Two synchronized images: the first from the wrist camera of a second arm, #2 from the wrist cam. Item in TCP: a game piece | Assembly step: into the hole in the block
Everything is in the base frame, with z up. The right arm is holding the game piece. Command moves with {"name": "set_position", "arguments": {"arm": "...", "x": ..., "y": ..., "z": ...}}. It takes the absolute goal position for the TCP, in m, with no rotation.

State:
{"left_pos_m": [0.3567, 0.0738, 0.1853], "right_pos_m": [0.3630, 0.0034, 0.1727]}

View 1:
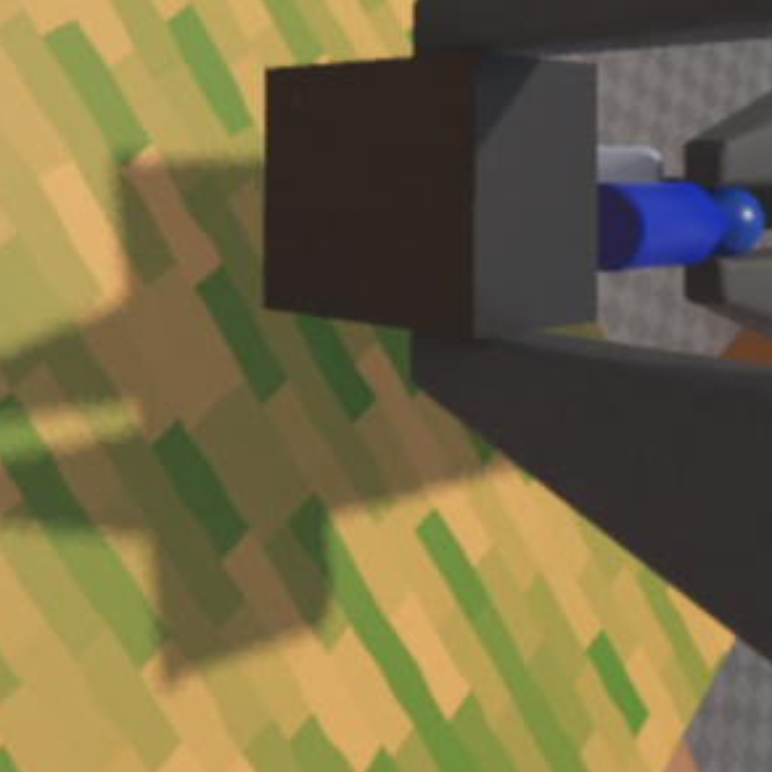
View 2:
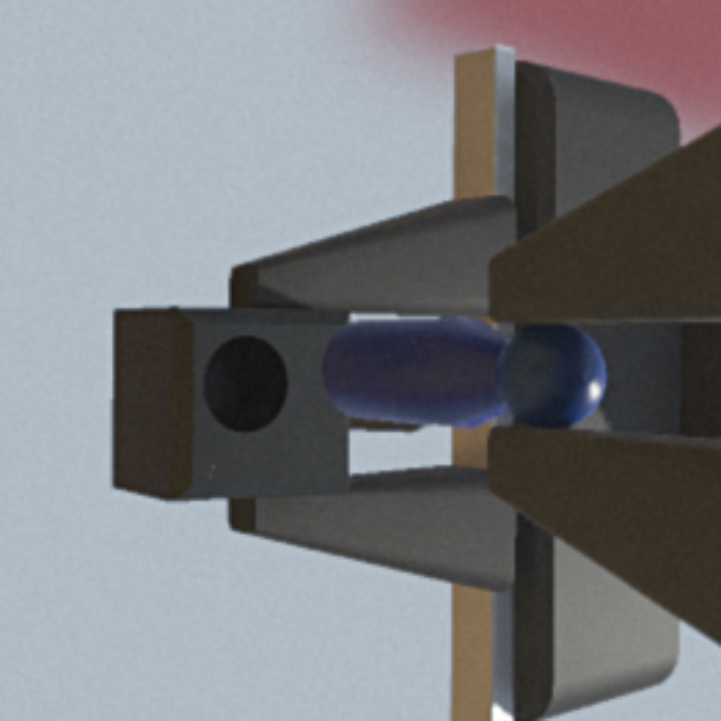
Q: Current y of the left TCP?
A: 0.0738 m
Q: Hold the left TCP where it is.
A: {"name": "set_position", "arguments": {"arm": "left", "x": 0.3567, "y": 0.0738, "z": 0.1853}}
